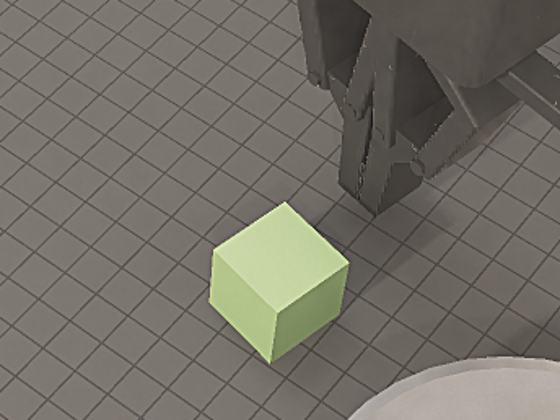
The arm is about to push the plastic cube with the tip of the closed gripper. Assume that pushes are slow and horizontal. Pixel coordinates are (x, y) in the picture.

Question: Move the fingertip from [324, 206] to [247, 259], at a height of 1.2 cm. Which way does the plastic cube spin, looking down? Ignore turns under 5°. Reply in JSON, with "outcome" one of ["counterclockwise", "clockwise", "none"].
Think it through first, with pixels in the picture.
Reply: In the picture, it goes mostly left.
The center of mass is at [277, 282].
The push's line passes above the center of mass.
Pushing left, above the center of mass, turns it counterclockwise.
Answer: {"outcome": "counterclockwise"}
